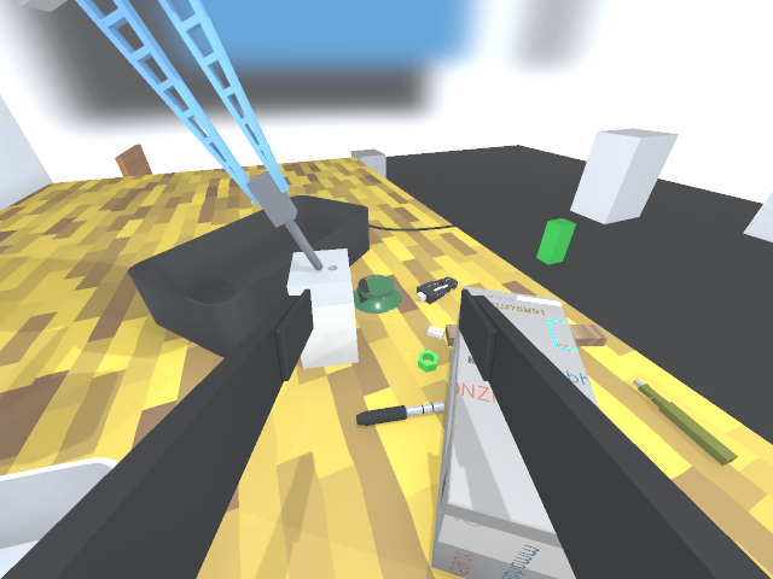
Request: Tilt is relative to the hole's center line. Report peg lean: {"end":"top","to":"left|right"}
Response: {"end":"top","to":"left"}

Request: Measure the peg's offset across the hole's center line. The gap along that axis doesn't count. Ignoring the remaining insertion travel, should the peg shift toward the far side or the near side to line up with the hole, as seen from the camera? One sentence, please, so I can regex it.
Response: It should shift toward the far side.

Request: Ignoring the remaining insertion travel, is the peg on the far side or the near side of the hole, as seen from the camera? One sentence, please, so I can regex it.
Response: It is on the near side.

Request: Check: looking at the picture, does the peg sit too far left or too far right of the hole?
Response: Too far left

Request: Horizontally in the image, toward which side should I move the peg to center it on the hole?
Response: The right.
